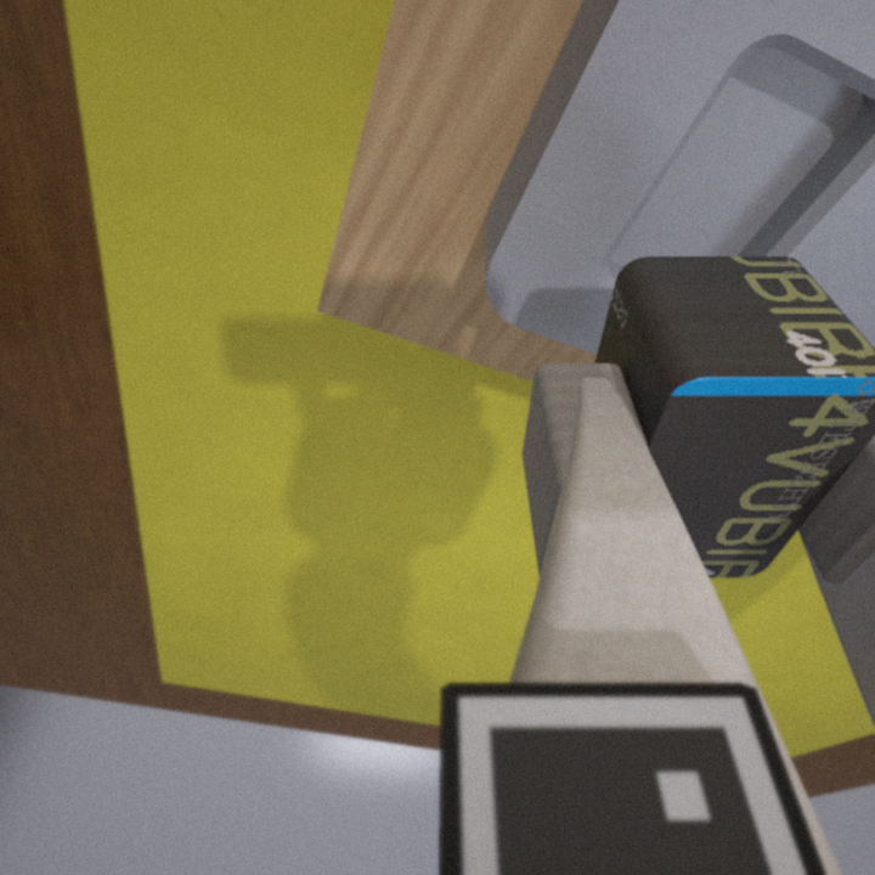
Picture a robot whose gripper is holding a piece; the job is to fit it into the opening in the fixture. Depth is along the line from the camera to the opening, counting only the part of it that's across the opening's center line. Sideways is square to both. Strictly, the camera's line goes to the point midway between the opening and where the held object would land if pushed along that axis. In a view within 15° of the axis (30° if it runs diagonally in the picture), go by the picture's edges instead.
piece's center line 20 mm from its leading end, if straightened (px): (705, 478)
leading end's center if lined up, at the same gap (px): (793, 302)
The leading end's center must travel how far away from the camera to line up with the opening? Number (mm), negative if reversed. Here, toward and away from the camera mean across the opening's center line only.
-3
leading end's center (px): (671, 373)
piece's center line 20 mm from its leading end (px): (716, 476)
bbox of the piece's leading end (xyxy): [570, 256, 811, 457]
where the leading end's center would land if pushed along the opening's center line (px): (638, 275)
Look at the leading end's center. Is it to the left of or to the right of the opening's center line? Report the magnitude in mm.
left, 17 mm
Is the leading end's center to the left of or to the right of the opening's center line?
left
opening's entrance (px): (733, 207)
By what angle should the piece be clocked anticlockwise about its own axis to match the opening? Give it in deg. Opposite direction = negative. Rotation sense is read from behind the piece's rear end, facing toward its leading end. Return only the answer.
-20
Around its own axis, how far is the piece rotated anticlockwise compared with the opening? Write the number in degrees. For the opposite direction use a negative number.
20
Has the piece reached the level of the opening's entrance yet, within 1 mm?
no
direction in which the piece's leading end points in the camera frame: [0.00, -0.72, 0.69]
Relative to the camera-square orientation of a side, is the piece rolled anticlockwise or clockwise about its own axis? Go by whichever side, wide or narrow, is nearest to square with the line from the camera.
clockwise
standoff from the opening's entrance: 27 mm
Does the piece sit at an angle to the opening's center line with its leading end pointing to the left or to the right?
left
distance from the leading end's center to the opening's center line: 18 mm
